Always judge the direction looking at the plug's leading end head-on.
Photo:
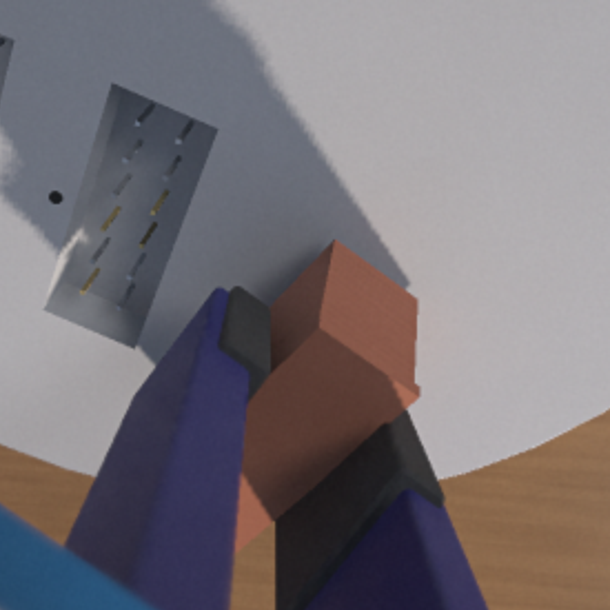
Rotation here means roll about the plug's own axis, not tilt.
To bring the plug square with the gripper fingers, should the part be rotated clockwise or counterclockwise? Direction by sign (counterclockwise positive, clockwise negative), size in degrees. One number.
-2
